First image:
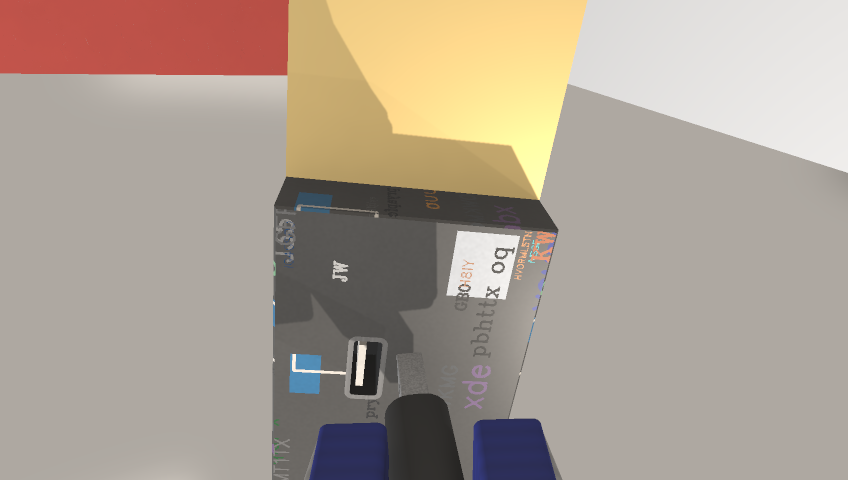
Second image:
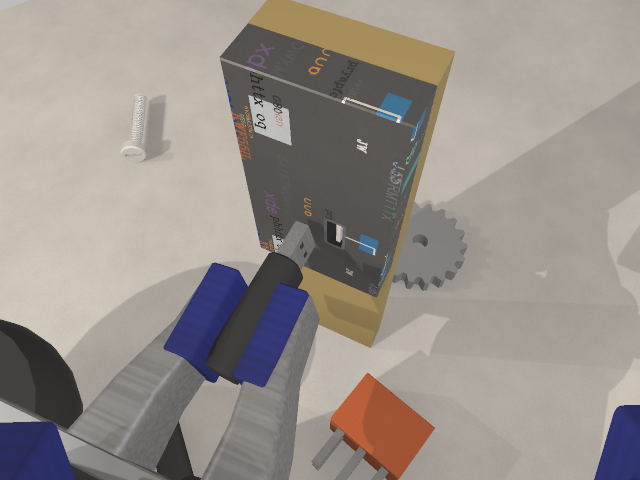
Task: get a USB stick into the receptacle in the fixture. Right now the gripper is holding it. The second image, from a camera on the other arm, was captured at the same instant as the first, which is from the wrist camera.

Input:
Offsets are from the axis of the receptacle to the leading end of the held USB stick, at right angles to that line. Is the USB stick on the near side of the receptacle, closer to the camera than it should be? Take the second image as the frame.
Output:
No

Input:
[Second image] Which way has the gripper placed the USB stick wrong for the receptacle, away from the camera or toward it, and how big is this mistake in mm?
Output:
Away from the camera, 2.5 mm.

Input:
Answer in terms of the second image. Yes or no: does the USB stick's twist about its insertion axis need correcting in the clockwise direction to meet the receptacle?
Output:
Yes

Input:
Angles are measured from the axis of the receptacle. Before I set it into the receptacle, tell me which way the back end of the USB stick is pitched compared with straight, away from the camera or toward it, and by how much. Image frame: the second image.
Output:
Away from the camera by 4°

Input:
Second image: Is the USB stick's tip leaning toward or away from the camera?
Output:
It's leaning toward the camera.

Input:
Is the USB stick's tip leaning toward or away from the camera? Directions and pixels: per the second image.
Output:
It's leaning toward the camera.

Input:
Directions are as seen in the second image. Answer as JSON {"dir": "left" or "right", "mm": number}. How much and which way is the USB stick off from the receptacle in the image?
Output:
{"dir": "left", "mm": 7.7}

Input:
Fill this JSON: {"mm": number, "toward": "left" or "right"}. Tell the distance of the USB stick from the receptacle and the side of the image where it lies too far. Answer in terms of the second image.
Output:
{"mm": 7.7, "toward": "left"}

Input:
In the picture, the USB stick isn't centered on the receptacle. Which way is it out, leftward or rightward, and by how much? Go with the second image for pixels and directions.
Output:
Leftward, 7.7 mm
